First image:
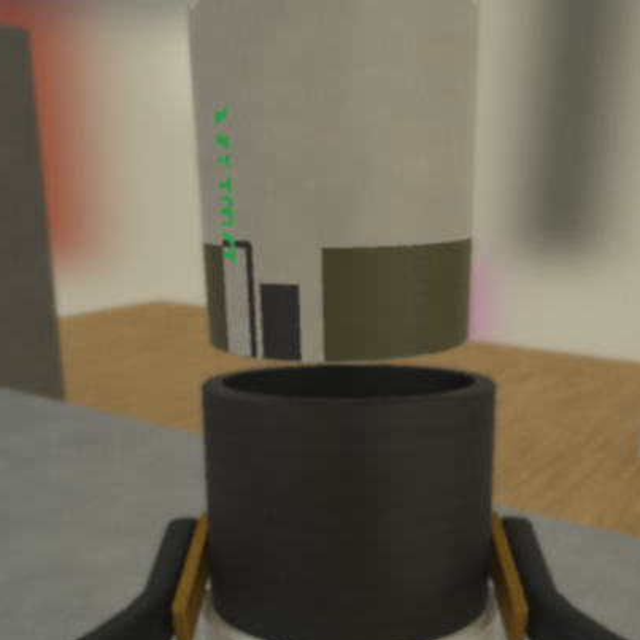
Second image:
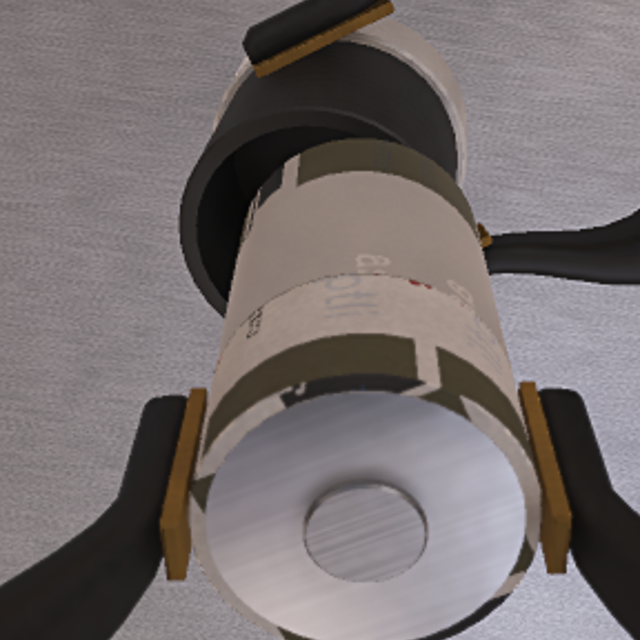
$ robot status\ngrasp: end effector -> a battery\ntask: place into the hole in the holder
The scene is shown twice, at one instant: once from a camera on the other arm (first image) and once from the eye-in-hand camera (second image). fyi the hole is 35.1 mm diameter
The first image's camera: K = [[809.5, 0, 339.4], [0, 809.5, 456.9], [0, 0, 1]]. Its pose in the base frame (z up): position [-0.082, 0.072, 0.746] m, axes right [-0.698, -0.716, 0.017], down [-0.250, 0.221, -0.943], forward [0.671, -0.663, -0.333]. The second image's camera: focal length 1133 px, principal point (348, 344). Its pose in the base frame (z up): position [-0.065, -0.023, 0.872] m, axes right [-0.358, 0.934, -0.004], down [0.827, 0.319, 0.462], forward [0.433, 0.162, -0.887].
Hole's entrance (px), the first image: (348, 379)
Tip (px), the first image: (339, 337)
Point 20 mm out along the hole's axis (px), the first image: (347, 229)
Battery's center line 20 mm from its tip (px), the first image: (336, 172)
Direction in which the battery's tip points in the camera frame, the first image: [0.02, 0.95, 0.32]
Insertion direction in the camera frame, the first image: [0.01, 0.97, 0.22]
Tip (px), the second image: (360, 250)
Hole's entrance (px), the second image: (314, 240)
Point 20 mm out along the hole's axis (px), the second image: (296, 308)
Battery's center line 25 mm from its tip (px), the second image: (361, 338)
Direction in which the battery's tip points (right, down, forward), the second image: [0.00, -0.49, 0.87]
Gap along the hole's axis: 6.3 mm
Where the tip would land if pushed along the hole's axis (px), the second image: (363, 231)
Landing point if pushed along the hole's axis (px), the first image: (339, 386)
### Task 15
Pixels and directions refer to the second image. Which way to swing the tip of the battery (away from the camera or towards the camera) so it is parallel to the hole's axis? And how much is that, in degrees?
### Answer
3° towards
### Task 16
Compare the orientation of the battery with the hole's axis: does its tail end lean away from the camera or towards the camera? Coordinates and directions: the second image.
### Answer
Towards
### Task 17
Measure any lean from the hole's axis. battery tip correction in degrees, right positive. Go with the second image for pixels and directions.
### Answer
5
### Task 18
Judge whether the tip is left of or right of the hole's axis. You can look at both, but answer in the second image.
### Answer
Right
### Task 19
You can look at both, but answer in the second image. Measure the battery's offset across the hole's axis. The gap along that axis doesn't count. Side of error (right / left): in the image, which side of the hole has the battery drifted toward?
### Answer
Right
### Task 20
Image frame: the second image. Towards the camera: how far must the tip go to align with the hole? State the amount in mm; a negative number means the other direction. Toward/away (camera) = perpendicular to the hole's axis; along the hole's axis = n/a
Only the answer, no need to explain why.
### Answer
-3.4
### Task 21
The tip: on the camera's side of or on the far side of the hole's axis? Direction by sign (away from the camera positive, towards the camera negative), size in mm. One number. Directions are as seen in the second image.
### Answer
-3.4
